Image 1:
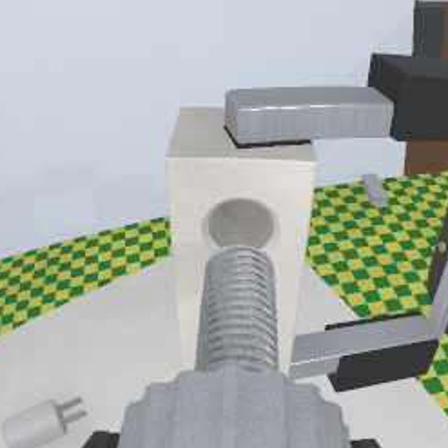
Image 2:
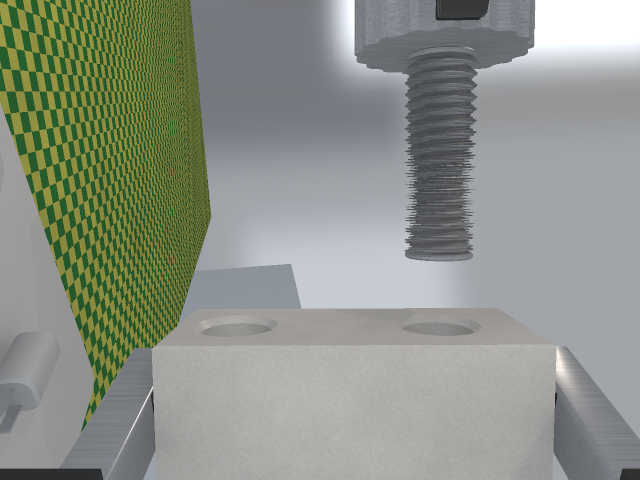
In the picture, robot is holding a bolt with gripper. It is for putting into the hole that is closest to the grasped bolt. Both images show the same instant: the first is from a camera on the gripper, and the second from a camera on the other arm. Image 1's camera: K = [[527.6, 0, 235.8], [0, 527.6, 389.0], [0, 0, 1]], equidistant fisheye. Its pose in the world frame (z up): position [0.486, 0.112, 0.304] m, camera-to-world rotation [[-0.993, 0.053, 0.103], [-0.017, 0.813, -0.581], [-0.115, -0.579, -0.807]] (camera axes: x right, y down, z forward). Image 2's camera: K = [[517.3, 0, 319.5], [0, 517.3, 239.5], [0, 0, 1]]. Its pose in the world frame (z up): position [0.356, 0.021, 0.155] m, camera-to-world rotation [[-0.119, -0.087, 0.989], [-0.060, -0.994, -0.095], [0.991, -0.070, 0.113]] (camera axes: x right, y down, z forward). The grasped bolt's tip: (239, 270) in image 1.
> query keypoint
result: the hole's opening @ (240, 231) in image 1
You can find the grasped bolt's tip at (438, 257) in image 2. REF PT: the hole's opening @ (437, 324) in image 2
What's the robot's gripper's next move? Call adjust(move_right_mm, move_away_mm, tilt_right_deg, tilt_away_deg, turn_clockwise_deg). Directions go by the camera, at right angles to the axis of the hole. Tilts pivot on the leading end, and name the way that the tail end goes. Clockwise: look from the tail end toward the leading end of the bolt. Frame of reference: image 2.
adjust(0.0, 0.0, 0, 0, 0)
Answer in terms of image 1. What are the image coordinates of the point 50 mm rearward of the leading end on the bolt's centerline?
(235, 414)
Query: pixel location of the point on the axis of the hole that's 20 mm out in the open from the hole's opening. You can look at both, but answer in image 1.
(239, 270)
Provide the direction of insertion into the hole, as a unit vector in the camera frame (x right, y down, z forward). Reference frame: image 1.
[0.02, -0.78, 0.62]
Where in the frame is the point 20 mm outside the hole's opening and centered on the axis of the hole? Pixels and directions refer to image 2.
(438, 256)
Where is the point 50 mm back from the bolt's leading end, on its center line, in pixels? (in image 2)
(440, 79)
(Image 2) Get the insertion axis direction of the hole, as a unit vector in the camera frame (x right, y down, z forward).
[0.01, 1.00, 0.09]
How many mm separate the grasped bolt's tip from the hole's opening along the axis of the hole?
19.7 mm
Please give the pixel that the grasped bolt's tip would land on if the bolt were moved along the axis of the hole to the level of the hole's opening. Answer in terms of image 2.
(437, 324)
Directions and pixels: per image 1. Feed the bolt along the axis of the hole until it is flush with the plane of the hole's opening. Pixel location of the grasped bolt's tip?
(240, 231)
